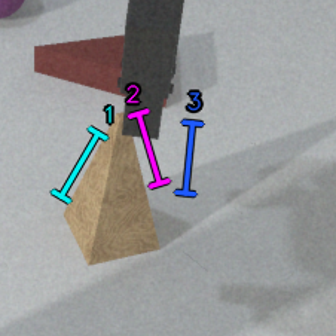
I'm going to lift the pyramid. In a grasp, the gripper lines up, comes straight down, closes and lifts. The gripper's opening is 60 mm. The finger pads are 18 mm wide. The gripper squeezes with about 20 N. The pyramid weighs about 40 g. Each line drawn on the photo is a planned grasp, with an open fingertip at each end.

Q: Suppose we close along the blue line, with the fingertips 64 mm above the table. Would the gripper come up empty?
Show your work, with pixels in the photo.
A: Open fingertips: (185, 193) and (192, 123)
Way in: clear.
Between the pads: nothing. They close 19 mm to the side of it.
Answer: Yes
